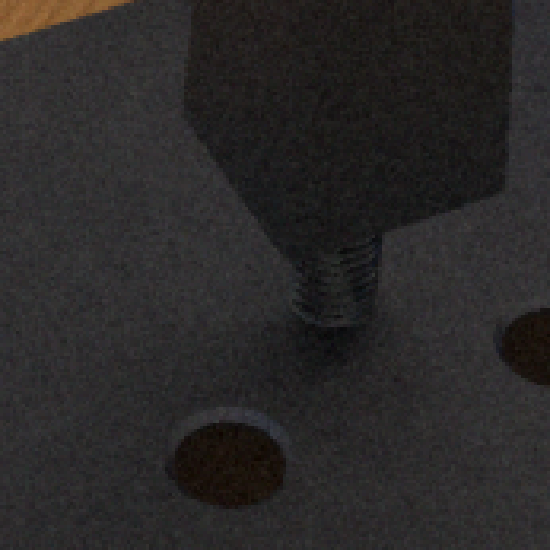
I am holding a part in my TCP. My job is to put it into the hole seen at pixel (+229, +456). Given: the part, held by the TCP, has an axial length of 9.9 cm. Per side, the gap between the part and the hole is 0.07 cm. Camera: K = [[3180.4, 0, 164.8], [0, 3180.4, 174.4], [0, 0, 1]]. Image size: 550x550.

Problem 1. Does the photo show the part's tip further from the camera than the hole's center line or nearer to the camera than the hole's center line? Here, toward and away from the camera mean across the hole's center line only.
Further
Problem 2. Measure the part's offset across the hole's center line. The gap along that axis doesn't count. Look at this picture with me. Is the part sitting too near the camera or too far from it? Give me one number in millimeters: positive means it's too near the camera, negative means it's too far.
-17.7 mm
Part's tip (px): x=332, y=298
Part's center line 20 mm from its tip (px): x=343, y=130
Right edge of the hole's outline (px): x=286, y=459
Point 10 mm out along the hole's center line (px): x=232, y=375
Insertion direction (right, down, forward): [-0.01, 0.72, 0.69]
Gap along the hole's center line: 1.3 mm
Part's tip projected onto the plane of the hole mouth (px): x=331, y=309
